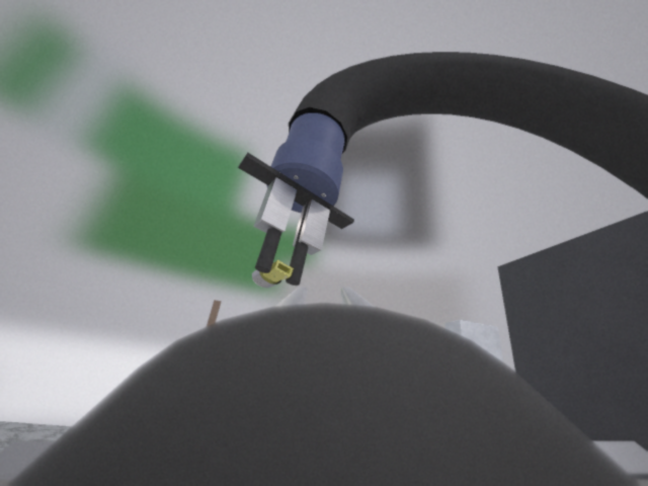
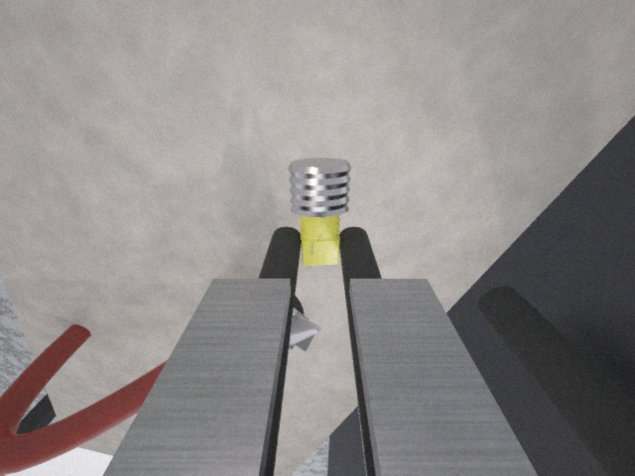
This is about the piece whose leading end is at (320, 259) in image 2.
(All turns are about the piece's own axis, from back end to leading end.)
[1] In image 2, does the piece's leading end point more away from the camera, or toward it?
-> away

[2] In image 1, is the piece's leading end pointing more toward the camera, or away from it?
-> toward

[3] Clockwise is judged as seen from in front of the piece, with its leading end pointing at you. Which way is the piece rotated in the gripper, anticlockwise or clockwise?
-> clockwise
